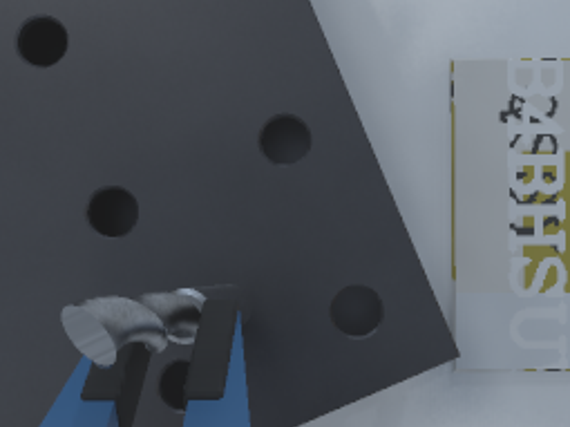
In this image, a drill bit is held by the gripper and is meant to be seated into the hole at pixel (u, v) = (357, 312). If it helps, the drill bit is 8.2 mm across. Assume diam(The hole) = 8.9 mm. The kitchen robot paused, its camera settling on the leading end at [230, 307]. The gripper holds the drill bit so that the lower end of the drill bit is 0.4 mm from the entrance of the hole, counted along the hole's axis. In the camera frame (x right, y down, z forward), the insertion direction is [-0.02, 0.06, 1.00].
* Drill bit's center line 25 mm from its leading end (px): [196, 313]

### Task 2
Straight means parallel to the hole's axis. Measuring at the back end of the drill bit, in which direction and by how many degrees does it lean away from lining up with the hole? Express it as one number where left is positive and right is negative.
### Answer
+5°

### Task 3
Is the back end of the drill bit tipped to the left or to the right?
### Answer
left

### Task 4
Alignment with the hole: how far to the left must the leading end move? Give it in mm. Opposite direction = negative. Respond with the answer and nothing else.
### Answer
-22.7

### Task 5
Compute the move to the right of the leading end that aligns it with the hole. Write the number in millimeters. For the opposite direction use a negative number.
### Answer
+22.7
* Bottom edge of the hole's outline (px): [357, 336]

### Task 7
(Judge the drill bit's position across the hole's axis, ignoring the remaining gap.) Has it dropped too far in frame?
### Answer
No
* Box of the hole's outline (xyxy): [332, 287, 381, 336]
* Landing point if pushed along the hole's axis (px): [230, 307]
